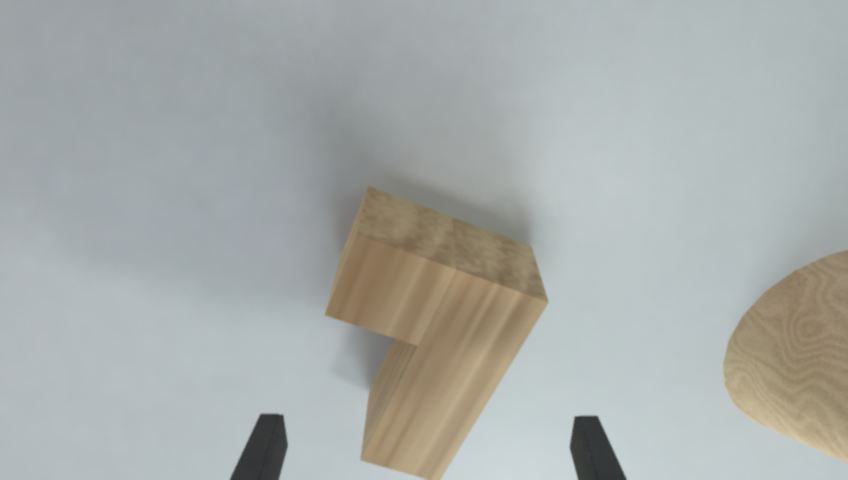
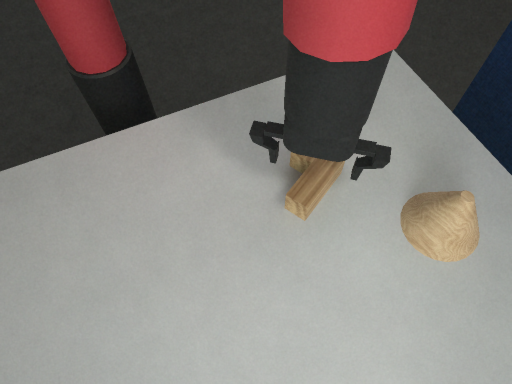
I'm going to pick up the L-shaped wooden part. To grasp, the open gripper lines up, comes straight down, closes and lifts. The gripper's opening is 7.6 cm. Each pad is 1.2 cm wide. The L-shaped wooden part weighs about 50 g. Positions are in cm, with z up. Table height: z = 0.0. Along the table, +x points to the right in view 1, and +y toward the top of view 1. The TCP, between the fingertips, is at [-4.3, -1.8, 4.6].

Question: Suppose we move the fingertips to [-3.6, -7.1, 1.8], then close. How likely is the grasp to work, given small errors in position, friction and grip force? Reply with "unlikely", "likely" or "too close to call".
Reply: unlikely
